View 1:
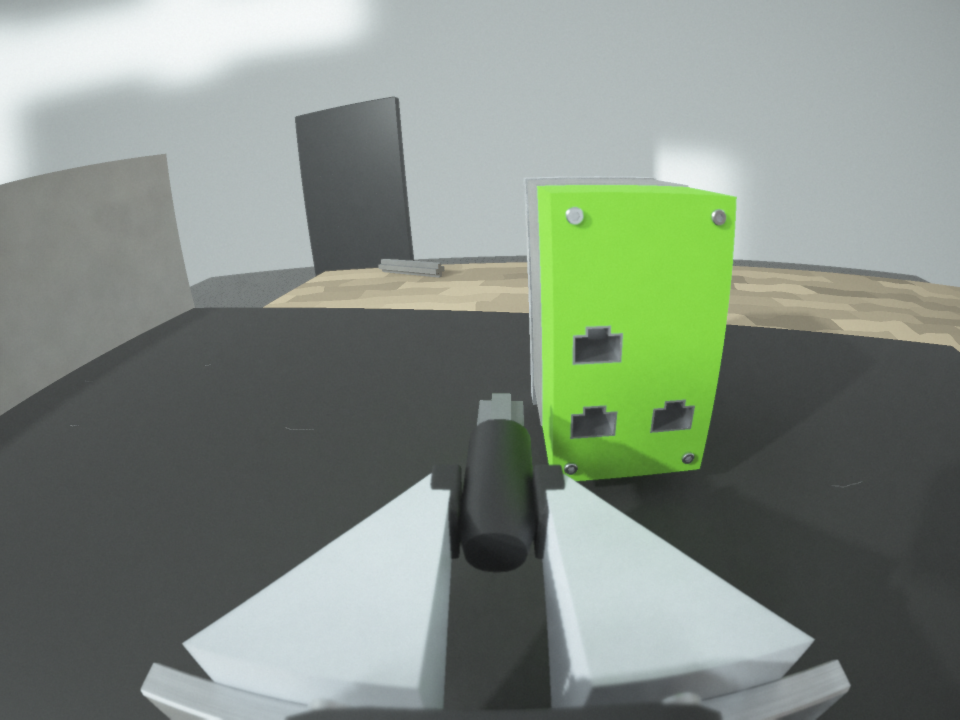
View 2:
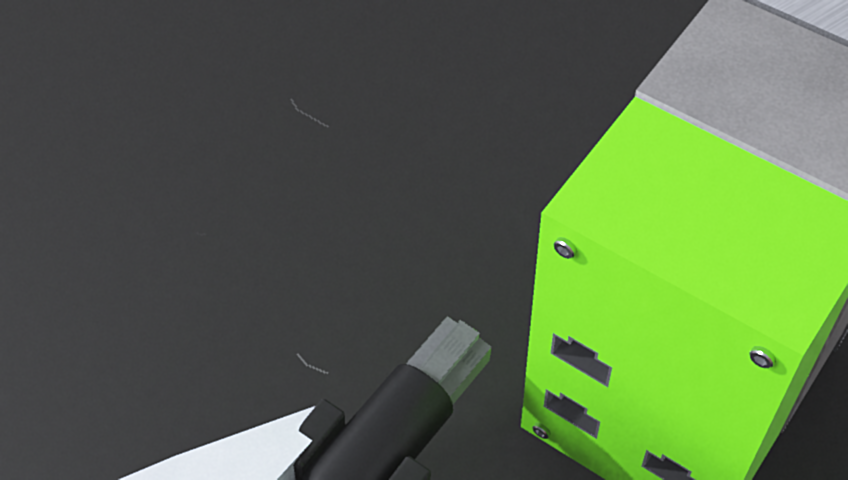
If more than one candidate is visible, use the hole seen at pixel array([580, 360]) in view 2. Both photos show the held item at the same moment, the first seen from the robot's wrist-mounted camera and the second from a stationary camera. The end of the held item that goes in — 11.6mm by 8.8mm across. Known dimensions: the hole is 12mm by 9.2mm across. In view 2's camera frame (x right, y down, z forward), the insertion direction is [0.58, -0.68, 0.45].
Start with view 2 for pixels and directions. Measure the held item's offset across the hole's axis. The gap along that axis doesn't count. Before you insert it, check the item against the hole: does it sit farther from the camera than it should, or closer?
Farther

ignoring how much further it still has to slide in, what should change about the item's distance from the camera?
make it closer

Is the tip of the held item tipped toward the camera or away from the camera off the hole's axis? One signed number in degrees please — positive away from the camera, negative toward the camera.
-1

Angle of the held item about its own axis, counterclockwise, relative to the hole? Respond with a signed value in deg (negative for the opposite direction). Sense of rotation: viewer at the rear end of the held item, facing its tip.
-4

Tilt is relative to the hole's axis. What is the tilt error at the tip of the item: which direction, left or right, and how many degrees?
Right, 2°

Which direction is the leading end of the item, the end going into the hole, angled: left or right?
right

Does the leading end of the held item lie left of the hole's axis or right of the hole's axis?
left

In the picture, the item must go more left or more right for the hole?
More right
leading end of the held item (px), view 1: (501, 410)
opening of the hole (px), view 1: (597, 349)
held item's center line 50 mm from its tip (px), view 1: (495, 550)
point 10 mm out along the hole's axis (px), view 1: (606, 365)
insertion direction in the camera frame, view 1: [0.03, -0.42, 0.91]
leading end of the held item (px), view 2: (469, 337)
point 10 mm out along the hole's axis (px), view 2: (553, 398)
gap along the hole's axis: 0.4 mm
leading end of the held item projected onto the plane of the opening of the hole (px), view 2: (470, 336)
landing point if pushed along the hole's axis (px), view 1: (501, 410)
